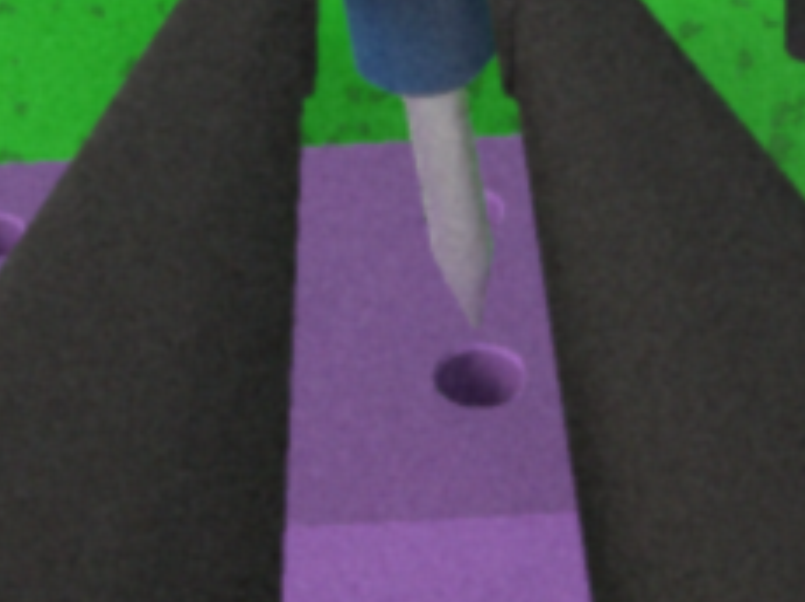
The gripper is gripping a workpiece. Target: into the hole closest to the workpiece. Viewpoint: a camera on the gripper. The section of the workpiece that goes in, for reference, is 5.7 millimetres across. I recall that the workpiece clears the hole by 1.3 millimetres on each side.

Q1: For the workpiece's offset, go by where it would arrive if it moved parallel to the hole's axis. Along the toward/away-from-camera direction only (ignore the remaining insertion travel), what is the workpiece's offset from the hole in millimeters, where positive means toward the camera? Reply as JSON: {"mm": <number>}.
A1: {"mm": 2.4}

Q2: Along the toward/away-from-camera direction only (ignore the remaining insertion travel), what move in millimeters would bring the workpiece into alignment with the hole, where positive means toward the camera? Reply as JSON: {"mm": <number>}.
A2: {"mm": -2.4}

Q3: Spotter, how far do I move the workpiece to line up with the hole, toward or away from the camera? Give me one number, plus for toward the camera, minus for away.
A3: -2.4 mm

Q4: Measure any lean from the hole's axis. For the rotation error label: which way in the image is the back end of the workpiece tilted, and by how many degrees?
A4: Left, 6°

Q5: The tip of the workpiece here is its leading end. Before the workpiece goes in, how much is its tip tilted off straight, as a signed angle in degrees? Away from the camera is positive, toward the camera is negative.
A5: +2°
